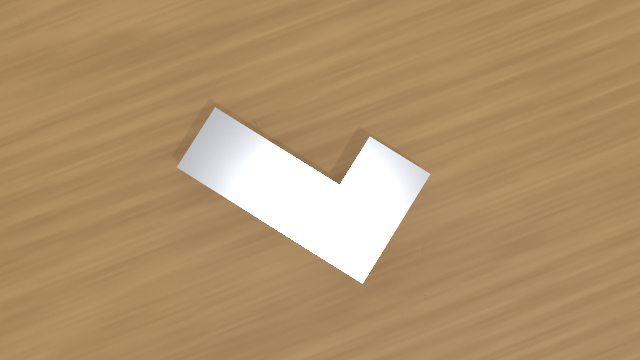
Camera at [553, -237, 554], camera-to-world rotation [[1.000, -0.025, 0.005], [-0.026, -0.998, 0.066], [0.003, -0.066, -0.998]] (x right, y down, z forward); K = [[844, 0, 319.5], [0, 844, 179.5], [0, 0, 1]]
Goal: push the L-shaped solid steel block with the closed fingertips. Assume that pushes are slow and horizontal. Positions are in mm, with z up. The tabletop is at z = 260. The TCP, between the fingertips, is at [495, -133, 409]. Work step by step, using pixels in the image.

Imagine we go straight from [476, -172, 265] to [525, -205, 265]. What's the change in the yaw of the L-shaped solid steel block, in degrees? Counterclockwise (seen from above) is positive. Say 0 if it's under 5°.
Center of mass: [308, 192]
Path: [88, 53] to [232, 143]
Looking along the push, its line passes 1 mm left of the center of mass.
That leaves almost no lever to turn it.
Answer: 0
